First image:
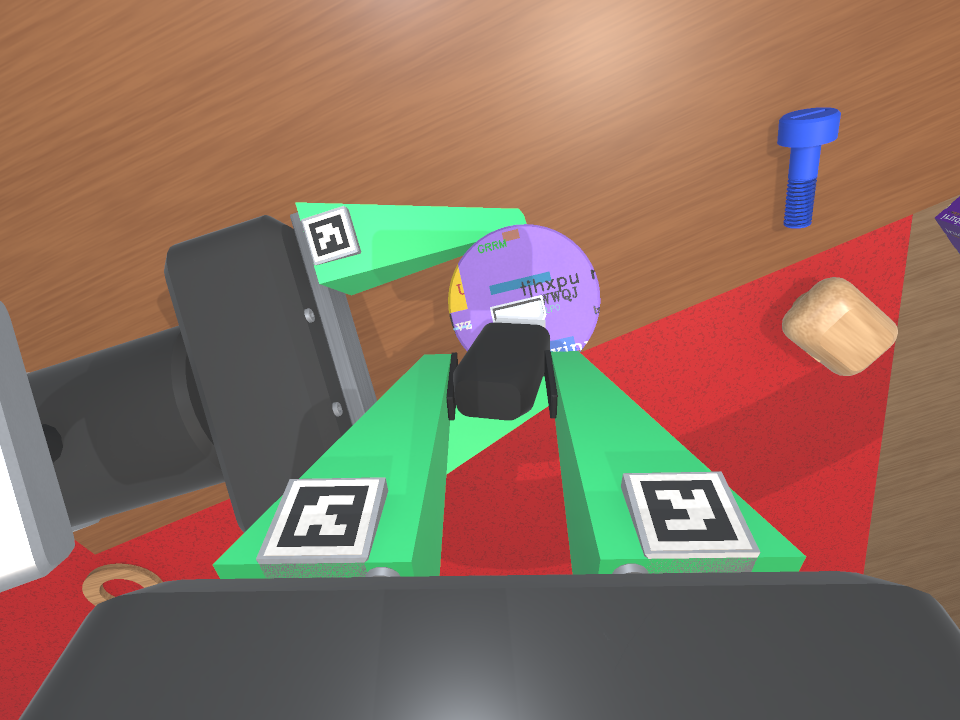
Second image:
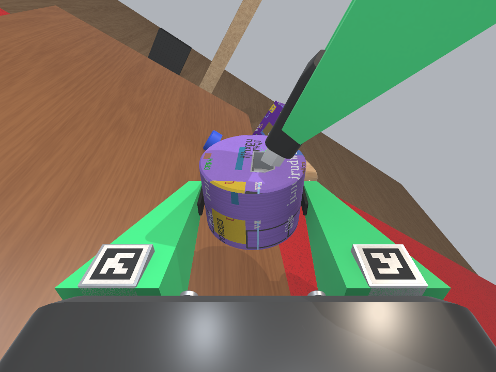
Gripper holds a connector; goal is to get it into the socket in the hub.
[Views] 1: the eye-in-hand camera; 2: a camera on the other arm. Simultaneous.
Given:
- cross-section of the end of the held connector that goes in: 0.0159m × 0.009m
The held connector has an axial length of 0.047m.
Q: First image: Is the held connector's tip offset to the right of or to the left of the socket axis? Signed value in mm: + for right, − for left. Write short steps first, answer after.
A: Tip at [521, 331], socket at [519, 317]
Gap along the axis ≈ 4.0 mm
Pushed straight in, it lands at [522, 331]
Its miss has a component of 2.8 px right
Scale that way ≈ 2.98 px/mm
Offset = 2.8 / 2.98 = 0.9 mm
=> 0.9
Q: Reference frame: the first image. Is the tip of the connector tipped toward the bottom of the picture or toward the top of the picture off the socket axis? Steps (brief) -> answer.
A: Tip at [521, 331]
30 mm back along its center line: [501, 371]
If it were straight, that would be at [516, 327]
The difference has a component of 44.0 px toward the bottom of the picture
At about 3.64 px/mm, that's 44.0 / 3.64 = 12.1 mm
Its tail end leans asin(12.1 / 30) = 24° that way, so its tip points toward the top of the picture
=> Up
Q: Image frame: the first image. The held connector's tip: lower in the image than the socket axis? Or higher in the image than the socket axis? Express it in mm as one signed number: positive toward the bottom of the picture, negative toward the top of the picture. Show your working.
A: Tip at [521, 331], socket at [519, 317]
Gap along the axis ≈ 4.0 mm
Pushed straight in, it lands at [522, 331]
Its miss has a component of 14.7 px toward the bottom of the picture
Scale that way ≈ 2.98 px/mm
Offset = 14.7 / 2.98 = 4.9 mm
=> 4.9
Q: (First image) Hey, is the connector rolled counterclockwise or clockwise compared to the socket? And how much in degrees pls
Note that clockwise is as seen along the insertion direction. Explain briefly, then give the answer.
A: Across its tip, its midline runs from [498, 330] to [545, 332]
Matched to the socket, that would run from [499, 335] to [544, 326]
So it's rolled about 15° clockwise
=> Clockwise, 15°
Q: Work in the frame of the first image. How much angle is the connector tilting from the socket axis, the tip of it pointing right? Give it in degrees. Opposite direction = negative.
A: 8
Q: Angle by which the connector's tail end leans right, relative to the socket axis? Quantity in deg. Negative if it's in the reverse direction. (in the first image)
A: -8
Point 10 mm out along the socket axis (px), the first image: [517, 315]
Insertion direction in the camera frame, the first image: [0.11, -0.02, 0.99]
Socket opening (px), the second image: [263, 161]
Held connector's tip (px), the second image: [274, 154]
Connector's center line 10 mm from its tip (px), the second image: [283, 139]
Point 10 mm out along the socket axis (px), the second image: [263, 142]
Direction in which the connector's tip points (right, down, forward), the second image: [-0.34, 0.56, 0.75]
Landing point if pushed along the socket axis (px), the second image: [273, 162]
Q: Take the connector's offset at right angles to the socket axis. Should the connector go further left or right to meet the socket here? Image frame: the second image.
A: left
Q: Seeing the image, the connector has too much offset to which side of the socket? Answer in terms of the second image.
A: The right
